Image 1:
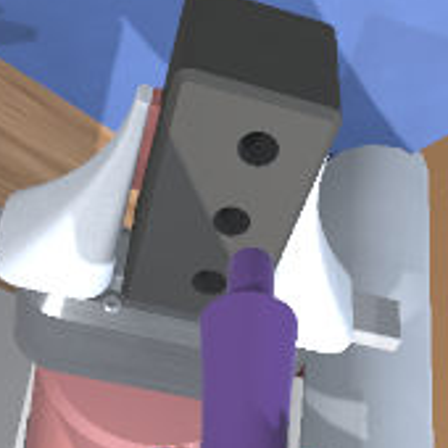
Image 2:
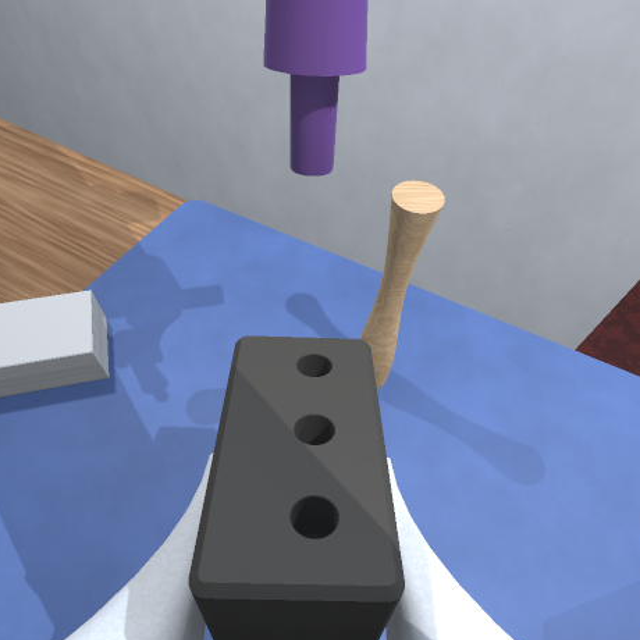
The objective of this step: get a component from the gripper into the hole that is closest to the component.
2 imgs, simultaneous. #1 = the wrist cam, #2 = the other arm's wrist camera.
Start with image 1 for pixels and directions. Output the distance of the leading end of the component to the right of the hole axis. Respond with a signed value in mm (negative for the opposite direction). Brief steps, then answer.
Tip at (251, 263), hole at (257, 149)
Gap along the axis ≈ 37.3 mm
Pushed straight in, it lands at (256, 122)
Its miss has a component of 2.2 px to the left
Scale that way ≈ 5.29 px/mm
Offset = 2.2 / 5.29 = 0.4 mm
Final answer: -0.4
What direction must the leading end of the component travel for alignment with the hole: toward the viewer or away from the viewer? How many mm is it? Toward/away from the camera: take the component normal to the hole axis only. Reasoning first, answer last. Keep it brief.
Image 1: tip at (251, 263), hole at (257, 149)
Image 2: tip at (311, 168), hole at (314, 365)
Let g be the gap along the axis, d the offset away from image 1's camera, and s the offset to the right in image 1
s ≈ -0.4 mm
In image 1 it looks 17.3 mm out along the axis: 0.59 g + 0.81 d = 17.3
In image 2 it looks 32.2 mm out along the axis: 0.77 g - 0.61 d + 0.19 s = 32.2
Solving: g = 37.3 mm, d = -5.8 mm
Final answer: 5.8 mm away
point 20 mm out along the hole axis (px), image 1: (255, 219)
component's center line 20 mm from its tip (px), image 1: (247, 361)
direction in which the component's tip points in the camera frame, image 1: [0.03, -0.79, 0.61]
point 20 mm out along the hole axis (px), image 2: (318, 282)
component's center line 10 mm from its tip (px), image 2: (314, 93)
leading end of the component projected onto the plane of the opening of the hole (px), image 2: (305, 349)
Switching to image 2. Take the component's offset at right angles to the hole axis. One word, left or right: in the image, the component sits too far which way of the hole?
left
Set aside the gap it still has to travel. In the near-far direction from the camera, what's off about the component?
It's too far from the camera.
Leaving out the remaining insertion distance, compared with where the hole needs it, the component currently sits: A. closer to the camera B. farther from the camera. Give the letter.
B
